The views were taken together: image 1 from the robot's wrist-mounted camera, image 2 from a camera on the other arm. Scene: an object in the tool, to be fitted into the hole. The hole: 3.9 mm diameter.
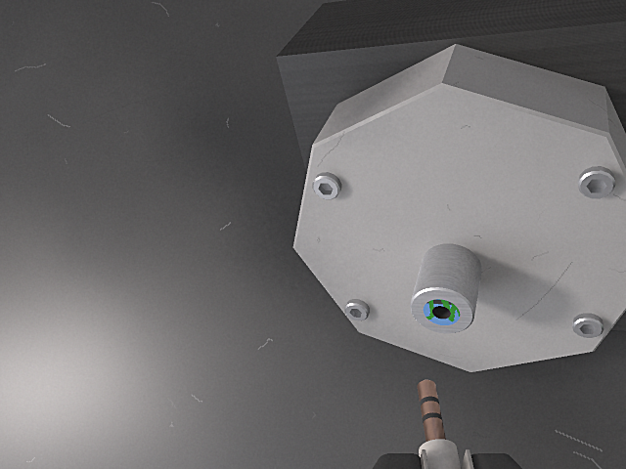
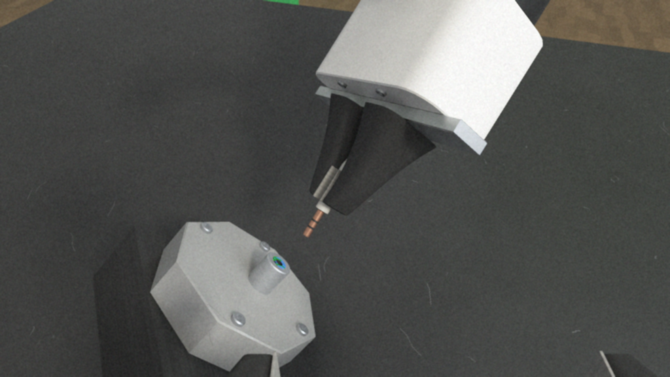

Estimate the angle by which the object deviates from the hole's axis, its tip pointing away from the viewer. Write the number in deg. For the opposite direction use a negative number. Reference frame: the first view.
1.4

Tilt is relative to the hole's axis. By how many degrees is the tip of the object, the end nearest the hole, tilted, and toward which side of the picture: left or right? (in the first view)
17.9° to the left

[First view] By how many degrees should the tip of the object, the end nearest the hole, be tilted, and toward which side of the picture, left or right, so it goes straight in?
17.9° to the right

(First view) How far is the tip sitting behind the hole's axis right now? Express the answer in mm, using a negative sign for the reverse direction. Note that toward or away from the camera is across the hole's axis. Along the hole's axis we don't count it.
0.6

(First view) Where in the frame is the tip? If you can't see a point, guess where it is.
(425, 383)

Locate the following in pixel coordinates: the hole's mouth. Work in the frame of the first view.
(441, 312)

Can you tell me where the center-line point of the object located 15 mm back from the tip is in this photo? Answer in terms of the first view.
(438, 455)

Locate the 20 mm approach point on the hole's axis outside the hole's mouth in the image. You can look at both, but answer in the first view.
(425, 387)

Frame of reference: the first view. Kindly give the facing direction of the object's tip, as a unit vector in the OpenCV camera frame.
[0.00, -0.63, 0.78]

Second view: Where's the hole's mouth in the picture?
(279, 262)

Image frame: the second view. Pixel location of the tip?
(305, 235)

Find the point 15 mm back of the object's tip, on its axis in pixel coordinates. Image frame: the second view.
(322, 208)

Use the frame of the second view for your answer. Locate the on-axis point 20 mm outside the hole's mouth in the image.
(306, 233)

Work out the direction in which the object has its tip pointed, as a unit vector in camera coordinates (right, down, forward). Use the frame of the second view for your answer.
[-0.53, 0.85, 0.00]

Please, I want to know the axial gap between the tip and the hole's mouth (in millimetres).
18.8 mm

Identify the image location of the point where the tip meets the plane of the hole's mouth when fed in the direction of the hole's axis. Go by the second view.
(280, 263)

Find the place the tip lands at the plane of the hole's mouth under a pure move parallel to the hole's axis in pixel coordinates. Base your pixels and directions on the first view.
(441, 314)

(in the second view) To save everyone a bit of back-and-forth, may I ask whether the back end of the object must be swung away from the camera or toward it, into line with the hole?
Toward

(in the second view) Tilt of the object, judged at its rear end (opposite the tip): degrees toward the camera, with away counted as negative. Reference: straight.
-14.1°
